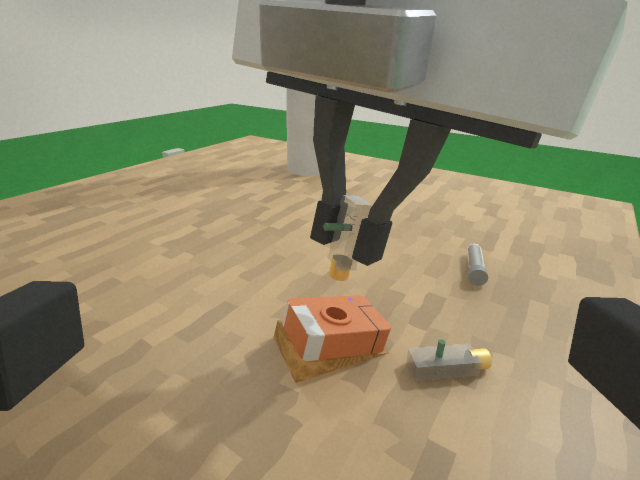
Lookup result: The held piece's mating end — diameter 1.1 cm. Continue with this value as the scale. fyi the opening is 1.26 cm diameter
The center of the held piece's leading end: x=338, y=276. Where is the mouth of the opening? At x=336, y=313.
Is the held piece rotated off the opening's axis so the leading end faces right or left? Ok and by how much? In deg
1° right
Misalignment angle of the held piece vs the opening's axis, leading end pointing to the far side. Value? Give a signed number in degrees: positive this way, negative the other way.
0
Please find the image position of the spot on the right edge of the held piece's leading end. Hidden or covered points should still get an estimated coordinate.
x=347, y=278
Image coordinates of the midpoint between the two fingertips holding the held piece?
x=345, y=248
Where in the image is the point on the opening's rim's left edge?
x=325, y=310
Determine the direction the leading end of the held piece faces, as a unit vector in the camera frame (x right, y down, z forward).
[-0.21, 0.91, 0.36]
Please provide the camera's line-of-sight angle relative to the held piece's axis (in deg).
64
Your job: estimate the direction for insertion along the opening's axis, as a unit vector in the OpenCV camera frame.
[-0.22, 0.90, 0.37]
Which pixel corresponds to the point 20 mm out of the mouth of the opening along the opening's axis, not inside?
x=345, y=282
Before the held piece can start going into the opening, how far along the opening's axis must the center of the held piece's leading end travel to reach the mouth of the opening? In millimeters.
23.3 mm
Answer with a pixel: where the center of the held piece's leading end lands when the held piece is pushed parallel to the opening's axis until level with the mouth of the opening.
x=328, y=311
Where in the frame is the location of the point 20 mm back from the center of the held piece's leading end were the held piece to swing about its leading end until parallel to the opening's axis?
x=347, y=243
